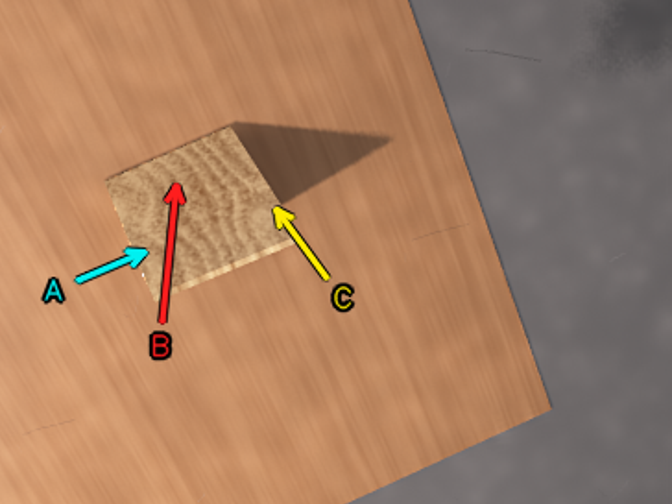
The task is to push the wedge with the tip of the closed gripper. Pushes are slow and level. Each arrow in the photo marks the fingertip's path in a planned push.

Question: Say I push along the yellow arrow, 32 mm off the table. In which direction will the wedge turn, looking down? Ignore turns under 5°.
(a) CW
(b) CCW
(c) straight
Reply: b

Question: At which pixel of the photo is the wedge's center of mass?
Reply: (196, 219)
